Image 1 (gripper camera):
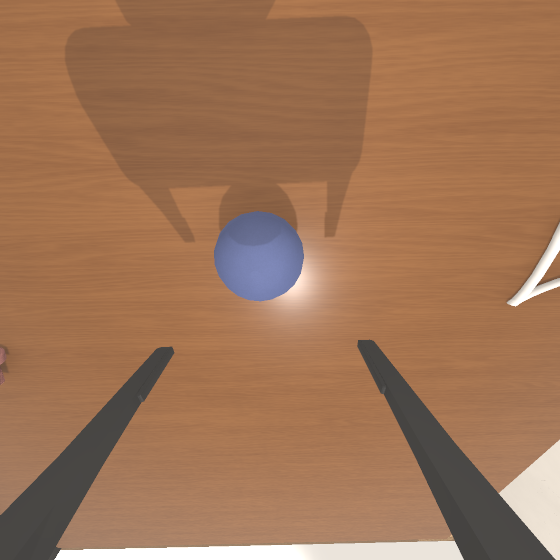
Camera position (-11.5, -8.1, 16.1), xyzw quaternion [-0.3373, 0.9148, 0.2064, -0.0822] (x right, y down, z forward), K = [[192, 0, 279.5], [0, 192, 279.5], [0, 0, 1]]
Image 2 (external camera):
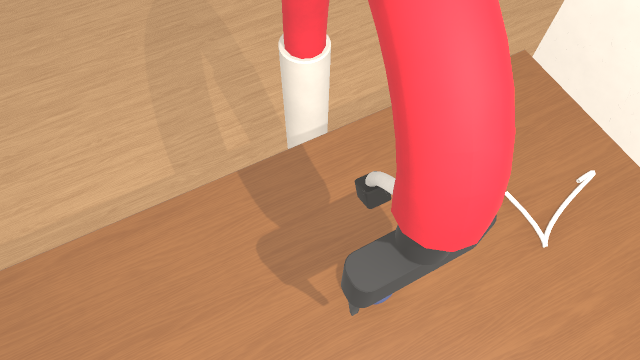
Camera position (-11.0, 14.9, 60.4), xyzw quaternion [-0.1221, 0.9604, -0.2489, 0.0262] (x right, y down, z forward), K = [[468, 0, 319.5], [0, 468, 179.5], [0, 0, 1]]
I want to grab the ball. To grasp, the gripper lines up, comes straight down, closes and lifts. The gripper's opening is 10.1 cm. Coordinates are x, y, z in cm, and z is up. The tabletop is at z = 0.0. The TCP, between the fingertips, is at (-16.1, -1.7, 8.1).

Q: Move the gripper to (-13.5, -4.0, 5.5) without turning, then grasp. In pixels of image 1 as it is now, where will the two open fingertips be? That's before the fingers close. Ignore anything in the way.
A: (174, 272) and (344, 265)

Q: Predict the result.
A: It slips out of the fingers as they lift.

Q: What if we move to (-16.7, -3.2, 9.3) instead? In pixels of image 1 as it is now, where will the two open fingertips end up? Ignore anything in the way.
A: (187, 355) and (400, 348)

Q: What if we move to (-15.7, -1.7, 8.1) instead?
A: (167, 346) and (352, 339)

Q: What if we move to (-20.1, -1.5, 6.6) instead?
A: (237, 360) and (384, 355)

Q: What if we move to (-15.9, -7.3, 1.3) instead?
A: (248, 239) and (378, 234)
